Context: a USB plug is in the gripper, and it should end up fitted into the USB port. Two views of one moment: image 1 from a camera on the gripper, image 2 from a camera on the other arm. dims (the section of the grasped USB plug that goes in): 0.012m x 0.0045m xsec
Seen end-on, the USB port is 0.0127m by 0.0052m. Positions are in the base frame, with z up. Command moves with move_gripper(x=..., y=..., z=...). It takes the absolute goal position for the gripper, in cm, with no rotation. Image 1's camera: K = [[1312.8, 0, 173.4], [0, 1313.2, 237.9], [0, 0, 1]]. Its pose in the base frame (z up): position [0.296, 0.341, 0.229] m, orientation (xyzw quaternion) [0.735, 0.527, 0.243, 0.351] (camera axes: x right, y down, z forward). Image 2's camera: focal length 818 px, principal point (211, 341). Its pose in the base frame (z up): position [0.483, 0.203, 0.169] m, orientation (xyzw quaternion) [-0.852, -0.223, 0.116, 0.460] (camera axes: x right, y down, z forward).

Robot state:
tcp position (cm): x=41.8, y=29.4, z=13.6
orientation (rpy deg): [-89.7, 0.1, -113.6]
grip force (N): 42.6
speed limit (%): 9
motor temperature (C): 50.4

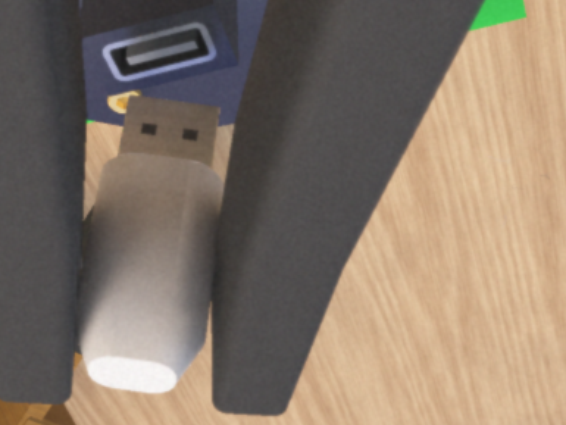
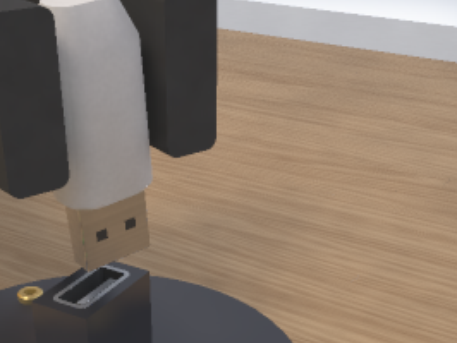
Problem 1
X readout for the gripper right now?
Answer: 41.8
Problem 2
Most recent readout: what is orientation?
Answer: [-89.7, 0.1, -113.6]
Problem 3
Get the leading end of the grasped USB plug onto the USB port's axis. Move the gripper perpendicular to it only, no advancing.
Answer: move_gripper(x=41.4, y=29.3, z=13.6)
